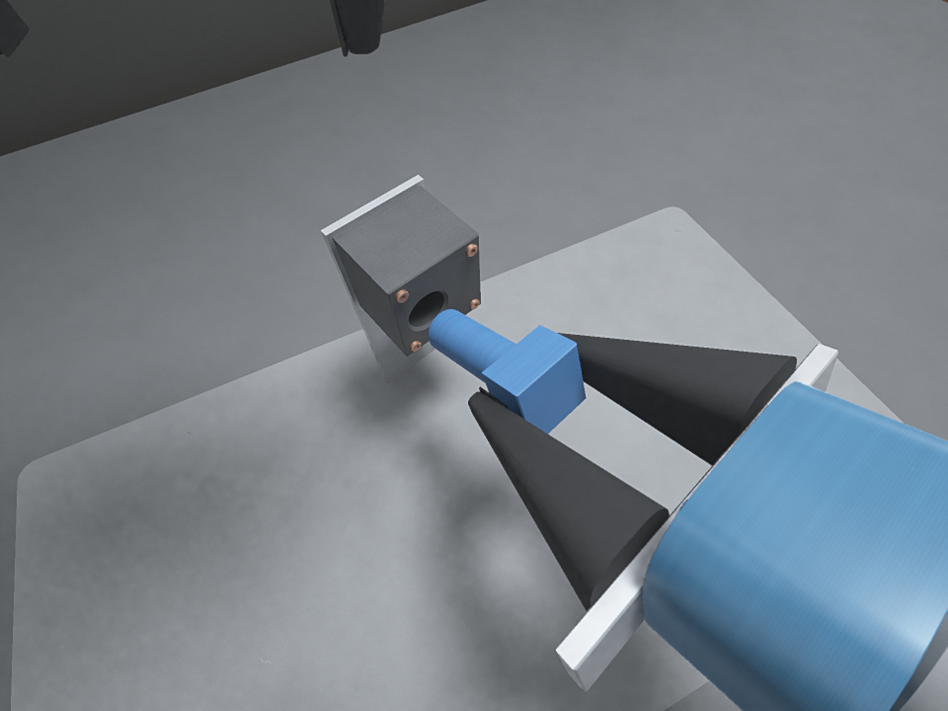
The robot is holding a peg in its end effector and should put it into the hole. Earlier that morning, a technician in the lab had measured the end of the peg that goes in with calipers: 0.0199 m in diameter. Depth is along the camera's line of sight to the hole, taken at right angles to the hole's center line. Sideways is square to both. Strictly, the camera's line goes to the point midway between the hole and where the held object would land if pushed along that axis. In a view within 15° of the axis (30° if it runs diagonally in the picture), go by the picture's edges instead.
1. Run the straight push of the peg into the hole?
No. Swing the peg's tail end 9° toward the bottom of the picture and 20° away from the viewer, pivoting on its leading end. Then push it straight in.
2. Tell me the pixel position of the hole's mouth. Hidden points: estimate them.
(428, 311)
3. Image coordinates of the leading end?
(446, 330)
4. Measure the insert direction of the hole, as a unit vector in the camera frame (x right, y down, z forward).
[-0.65, -0.64, 0.40]
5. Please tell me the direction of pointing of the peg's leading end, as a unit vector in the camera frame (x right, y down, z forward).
[-0.62, -0.40, 0.68]
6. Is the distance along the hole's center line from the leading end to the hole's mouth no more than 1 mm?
No
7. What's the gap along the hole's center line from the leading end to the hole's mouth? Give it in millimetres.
13.6 mm
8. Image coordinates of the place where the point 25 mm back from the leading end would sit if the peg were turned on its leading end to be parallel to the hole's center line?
(483, 366)
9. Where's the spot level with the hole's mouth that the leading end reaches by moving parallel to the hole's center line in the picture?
(428, 311)
